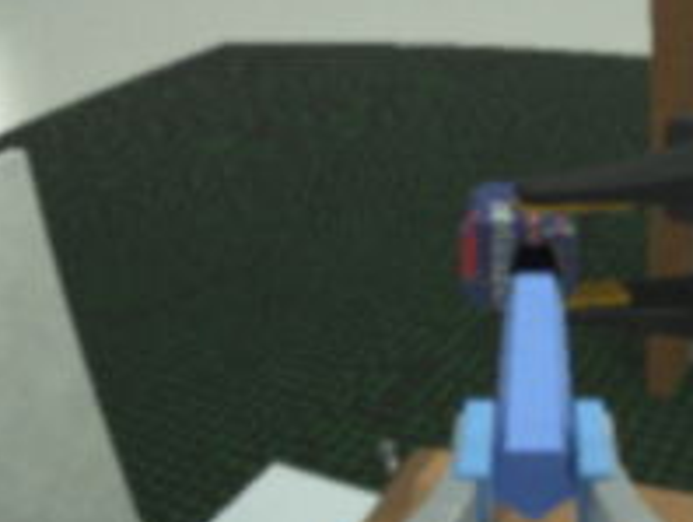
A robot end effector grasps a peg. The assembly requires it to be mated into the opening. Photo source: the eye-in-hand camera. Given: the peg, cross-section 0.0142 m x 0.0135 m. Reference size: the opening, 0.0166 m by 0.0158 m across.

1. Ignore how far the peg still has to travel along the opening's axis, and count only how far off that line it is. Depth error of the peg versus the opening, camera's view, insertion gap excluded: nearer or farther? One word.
nearer
